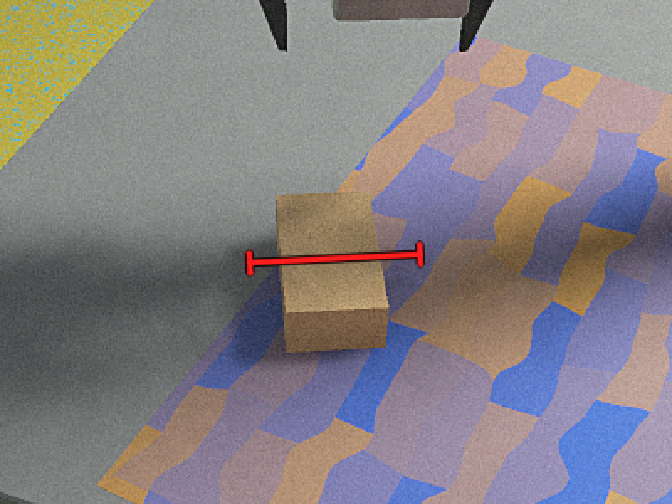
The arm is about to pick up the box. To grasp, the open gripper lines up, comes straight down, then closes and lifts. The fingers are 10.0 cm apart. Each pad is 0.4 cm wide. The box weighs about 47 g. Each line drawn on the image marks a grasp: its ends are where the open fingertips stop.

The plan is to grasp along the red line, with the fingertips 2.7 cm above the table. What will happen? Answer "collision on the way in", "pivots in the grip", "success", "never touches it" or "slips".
success
